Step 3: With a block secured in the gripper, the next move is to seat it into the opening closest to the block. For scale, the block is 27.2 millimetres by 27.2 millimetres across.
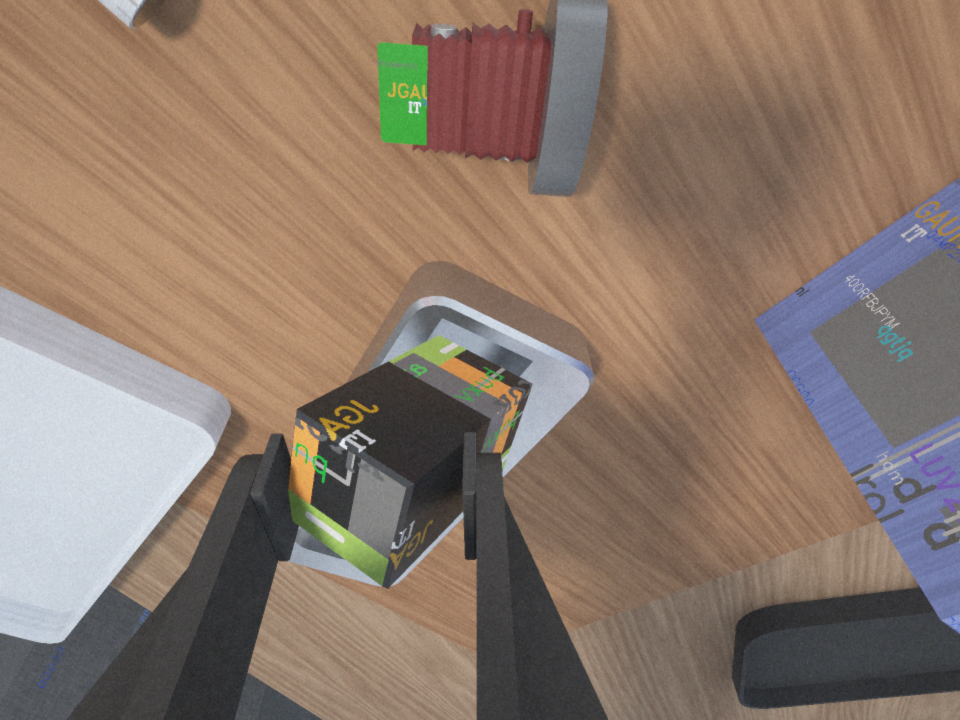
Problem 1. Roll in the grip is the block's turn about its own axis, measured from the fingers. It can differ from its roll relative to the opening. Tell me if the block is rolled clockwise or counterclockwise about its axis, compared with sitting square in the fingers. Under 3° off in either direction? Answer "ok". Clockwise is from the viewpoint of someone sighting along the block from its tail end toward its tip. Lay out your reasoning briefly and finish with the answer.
Across its tip, its midline runs from (432, 380) to (515, 426)
Square in the fingers, that would run from (431, 392) to (517, 413)
So it's rolled about 16° clockwise
Answer: Clockwise
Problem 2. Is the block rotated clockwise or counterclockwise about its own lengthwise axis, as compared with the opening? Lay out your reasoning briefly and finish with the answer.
Across its tip, its midline runs from (432, 380) to (515, 426)
Matched to the opening, that would run from (438, 367) to (508, 438)
So it's rolled about 20° counterclockwise
Answer: Counterclockwise
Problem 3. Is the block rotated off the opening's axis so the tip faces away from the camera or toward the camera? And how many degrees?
Away, 18°
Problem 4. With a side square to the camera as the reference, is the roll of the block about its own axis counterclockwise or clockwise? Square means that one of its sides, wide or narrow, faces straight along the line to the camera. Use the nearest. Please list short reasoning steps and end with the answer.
Across its tip, its midline runs from (432, 380) to (515, 426)
Square to the camera, that would run from (443, 362) to (503, 442)
So it's rolled about 30° counterclockwise
Answer: Counterclockwise
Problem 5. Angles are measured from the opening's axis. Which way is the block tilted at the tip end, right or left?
Right
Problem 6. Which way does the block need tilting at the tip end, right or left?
Left
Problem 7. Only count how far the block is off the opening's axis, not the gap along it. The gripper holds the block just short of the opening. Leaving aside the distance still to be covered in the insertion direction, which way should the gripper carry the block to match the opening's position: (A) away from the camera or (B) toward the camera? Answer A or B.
A
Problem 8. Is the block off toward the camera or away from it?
toward
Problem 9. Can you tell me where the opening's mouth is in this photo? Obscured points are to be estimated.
(462, 374)
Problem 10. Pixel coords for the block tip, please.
(473, 402)
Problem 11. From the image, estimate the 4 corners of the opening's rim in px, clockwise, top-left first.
(442, 318), (533, 361), (479, 422), (394, 387)
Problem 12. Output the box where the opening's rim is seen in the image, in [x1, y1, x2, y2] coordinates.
[394, 318, 533, 422]
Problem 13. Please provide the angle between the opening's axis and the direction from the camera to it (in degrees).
42°
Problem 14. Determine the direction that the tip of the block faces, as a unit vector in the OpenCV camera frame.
[0.50, -0.32, 0.81]
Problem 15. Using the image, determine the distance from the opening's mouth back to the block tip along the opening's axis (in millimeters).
19.0 mm
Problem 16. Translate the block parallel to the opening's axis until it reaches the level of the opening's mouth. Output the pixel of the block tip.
(473, 354)
